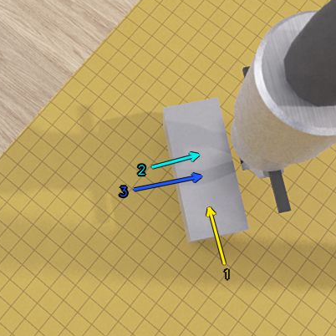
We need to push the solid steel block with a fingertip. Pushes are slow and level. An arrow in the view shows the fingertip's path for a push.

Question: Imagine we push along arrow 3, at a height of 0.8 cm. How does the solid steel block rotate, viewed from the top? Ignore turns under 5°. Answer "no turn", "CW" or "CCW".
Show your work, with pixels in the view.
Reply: The push goes from (134, 189) to (200, 176).
In the view, it goes mostly right.
The center of mass is at (202, 172). Projected to the push's height, it's at (200, 176).
The push's line passes through the center of mass.
Pushing right, through the center of mass, slides it with almost no turn.
Answer: no turn
